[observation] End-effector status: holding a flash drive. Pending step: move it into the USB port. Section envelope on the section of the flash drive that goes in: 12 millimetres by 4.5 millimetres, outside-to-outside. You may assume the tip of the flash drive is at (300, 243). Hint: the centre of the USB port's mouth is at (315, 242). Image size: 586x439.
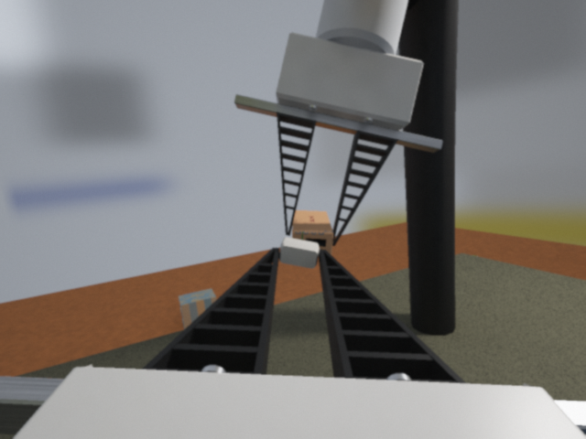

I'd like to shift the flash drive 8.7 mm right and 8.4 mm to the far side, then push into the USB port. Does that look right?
No. Swing the flash drive's back end 11° to the far side, pivoting on its leading end. Twist it 8° counterclockwise, as seen from its back end. Then make that move, and slide it straight in.

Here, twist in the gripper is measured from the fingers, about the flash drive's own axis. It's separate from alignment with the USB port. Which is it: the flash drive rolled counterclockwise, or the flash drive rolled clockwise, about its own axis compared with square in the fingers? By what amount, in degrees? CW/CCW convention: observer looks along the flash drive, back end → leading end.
clockwise, 8°
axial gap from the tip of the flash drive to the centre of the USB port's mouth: 21.6 mm
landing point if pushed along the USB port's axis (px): (300, 230)
